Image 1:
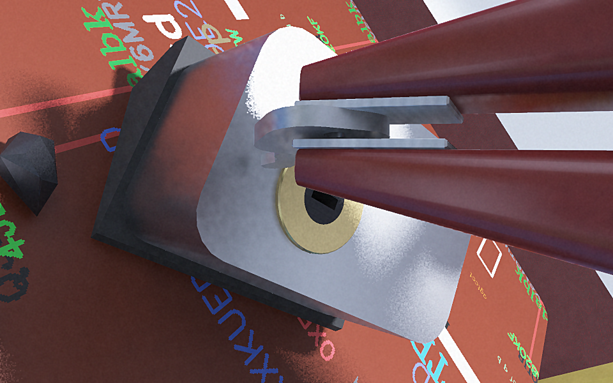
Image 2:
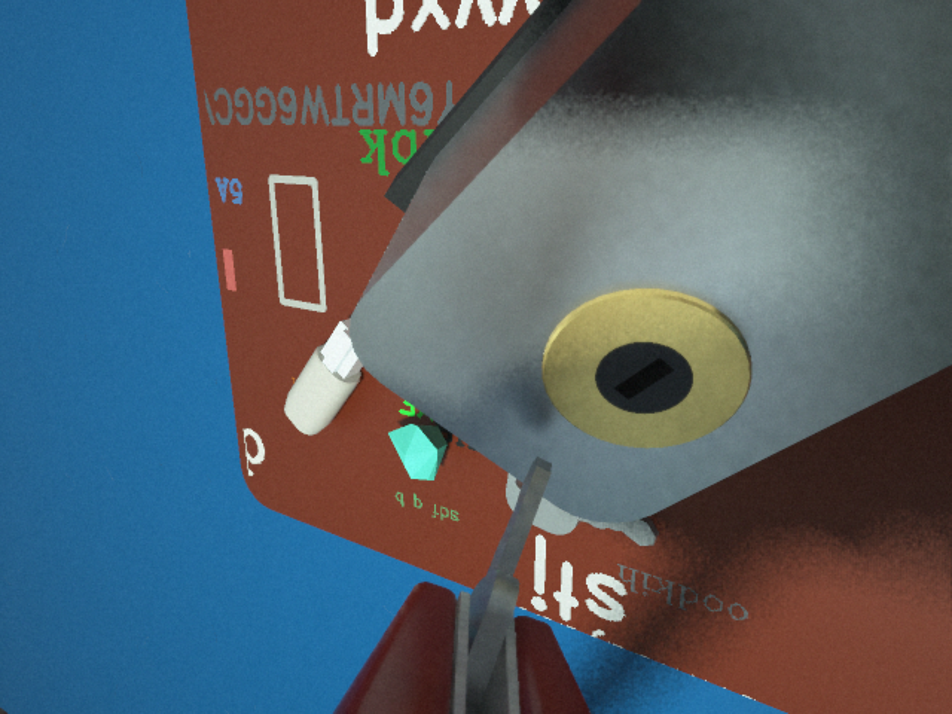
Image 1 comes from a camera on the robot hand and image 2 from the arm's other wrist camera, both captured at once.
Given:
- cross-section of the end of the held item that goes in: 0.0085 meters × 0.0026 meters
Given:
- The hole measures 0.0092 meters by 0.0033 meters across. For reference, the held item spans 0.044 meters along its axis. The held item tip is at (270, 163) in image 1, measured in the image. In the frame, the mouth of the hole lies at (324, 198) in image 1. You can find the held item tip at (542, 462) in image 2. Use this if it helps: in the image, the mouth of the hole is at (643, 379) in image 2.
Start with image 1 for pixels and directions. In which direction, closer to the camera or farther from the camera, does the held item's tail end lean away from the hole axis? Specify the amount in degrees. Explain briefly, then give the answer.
Leading end at (270, 163)
30 mm back along its center line: (315, 136)
If it were straight, that would be at (354, 158)
The difference has a component of 33.7 px closer to the camera
At about 3.85 px/mm, that's 33.7 / 3.85 = 8.8 mm
Its tail end leans asin(8.8 / 30) = 17° that way, so its leading end points farther from the camera
So: Closer, 17°
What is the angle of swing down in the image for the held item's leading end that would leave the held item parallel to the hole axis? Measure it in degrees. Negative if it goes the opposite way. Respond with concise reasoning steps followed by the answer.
Leading end at (270, 163)
30 mm back along its center line: (315, 136)
If it were straight, that would be at (354, 158)
The difference has a component of 21.0 px up in the image
At about 5.1 px/mm, that's 21.0 / 5.1 = 4.1 mm
Its tail end leans asin(4.1 / 30) = 8° that way, so its leading end points down in the image
So: -8
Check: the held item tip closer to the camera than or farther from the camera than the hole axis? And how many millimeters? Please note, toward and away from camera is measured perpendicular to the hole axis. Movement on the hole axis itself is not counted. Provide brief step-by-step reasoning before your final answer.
Image 1: leading end at (270, 163), hole at (324, 198)
Image 2: leading end at (542, 462), hole at (643, 379)
Let g be the gap along the axis, d the offset away from image 1's camera, and s the offset downward in image 1
s ≈ -9.2 mm
In image 1 it looks -13.8 mm out along the axis: 0.64 g + 0.76 d + 0.04 s = -13.8
In image 2 it looks 14.1 mm out along the axis: 0.66 g - 0.69 d + 0.29 s = 14.1
Solving: g = 3.7 mm, d = -20.8 mm
So: Closer, 20.8 mm
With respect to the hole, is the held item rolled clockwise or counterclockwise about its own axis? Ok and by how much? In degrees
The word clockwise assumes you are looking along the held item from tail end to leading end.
Counterclockwise, 21°
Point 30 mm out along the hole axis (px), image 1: (408, 201)
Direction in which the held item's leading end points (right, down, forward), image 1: [-0.35, 0.12, 0.93]
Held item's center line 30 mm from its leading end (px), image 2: (474, 637)
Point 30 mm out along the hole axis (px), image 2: (642, 543)
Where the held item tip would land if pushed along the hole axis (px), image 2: (544, 446)
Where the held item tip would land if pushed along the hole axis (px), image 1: (261, 163)
